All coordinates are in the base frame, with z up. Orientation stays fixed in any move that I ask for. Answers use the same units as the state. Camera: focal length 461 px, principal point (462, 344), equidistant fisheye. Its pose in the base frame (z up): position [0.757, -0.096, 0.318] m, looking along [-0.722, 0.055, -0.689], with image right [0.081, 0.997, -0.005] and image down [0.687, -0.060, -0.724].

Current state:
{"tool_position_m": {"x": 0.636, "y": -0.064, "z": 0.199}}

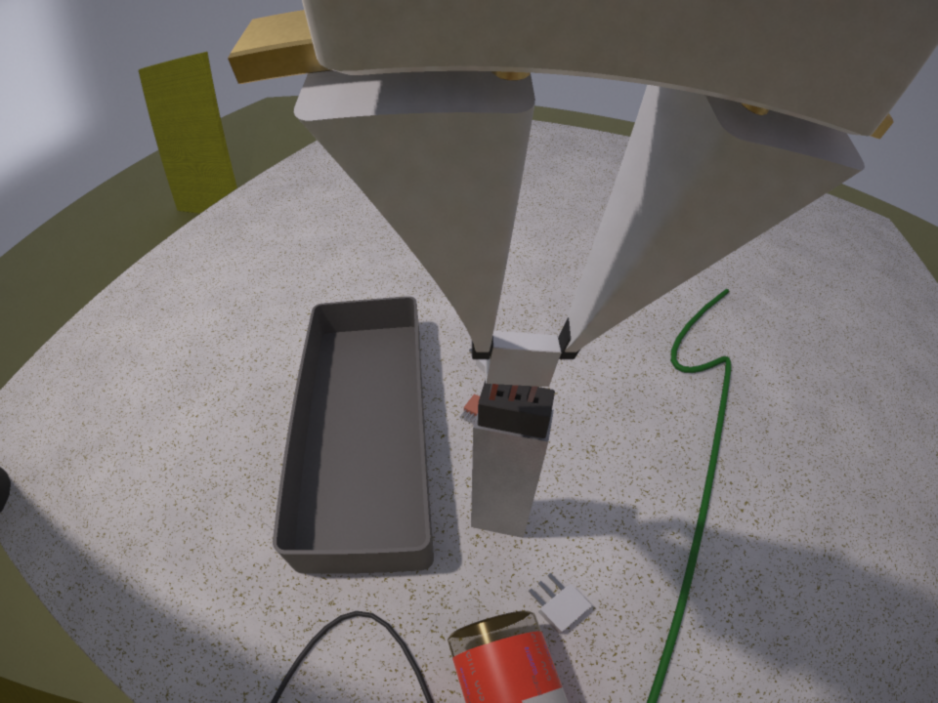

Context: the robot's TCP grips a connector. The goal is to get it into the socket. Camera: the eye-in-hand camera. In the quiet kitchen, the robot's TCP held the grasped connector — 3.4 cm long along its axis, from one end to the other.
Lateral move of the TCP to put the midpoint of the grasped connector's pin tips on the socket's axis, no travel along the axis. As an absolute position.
{"x": 0.627, "y": -0.059, "z": 0.199}

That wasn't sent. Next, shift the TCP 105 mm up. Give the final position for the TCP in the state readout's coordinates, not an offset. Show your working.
Now at {"x": 0.636, "y": -0.064, "z": 0.199}
Move by {"x": 0.000, "y": 0.000, "z": 0.105}
x: 0.636 + 0.000 = 0.636
y: -0.064 + 0.000 = -0.064
z: 0.199 + 0.105 = 0.304
Answer: {"x": 0.636, "y": -0.064, "z": 0.304}
